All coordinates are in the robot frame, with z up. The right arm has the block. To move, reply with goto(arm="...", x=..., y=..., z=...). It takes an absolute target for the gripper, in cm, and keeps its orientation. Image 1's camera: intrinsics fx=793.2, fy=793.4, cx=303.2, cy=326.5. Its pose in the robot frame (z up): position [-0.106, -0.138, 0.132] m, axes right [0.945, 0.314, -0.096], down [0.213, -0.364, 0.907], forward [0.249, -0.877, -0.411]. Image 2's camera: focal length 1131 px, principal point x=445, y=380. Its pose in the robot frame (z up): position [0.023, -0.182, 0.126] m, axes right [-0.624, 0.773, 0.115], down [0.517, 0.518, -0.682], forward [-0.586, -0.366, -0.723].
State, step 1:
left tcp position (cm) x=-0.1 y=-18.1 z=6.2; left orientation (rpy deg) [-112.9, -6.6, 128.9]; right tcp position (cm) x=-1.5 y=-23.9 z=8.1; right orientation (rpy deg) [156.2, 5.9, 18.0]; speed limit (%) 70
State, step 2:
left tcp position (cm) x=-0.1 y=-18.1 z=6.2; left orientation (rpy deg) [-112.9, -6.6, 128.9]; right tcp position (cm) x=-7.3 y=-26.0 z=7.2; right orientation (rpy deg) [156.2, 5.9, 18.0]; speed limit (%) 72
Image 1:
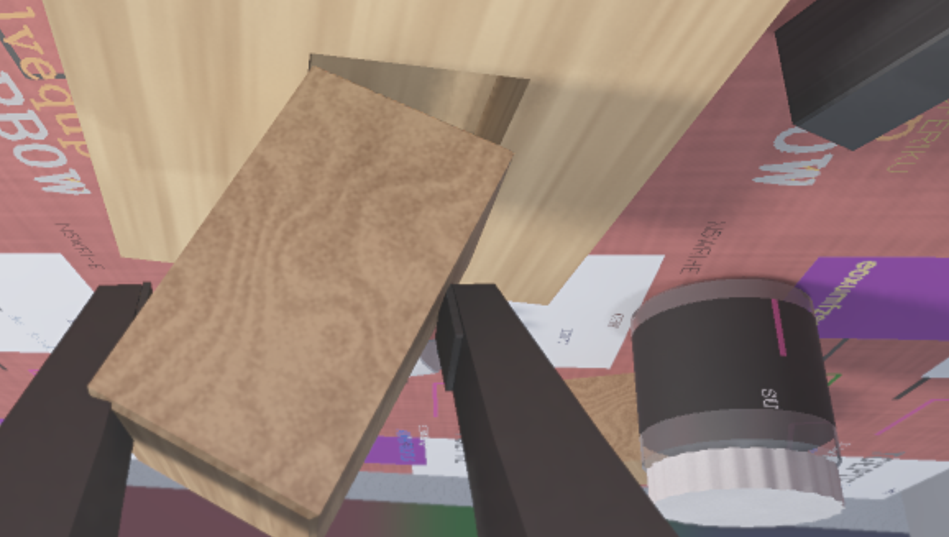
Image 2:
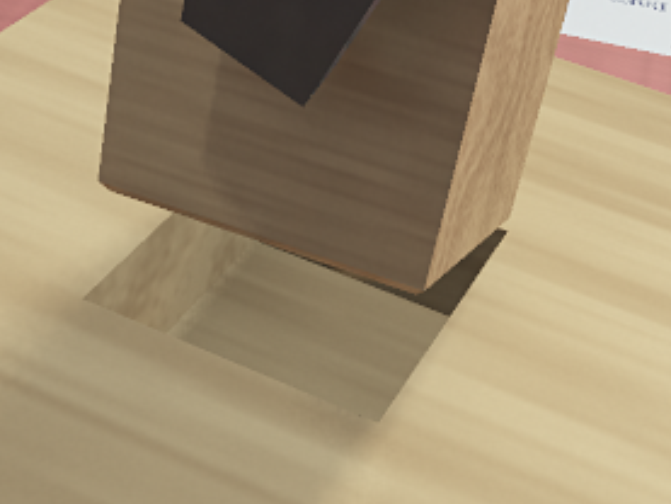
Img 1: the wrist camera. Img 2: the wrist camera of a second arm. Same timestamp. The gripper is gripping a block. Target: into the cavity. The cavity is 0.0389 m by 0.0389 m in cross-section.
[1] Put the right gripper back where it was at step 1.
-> goto(arm="right", x=-1.5, y=-23.9, z=8.1)
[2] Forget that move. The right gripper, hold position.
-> goto(arm="right", x=-7.3, y=-26.0, z=7.2)
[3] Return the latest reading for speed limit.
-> 72%
